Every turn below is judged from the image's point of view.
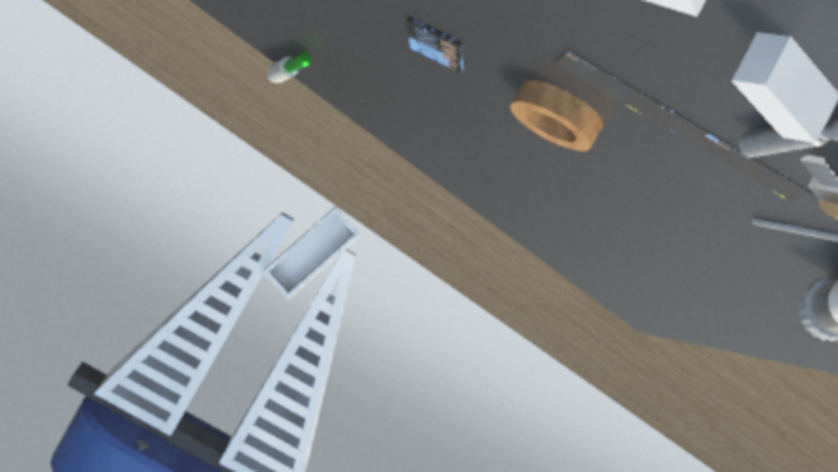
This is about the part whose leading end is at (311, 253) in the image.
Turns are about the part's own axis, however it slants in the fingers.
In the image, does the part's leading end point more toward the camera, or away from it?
Toward
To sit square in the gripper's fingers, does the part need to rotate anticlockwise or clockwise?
Anticlockwise
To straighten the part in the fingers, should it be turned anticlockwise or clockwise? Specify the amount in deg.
Anticlockwise, 19 degrees
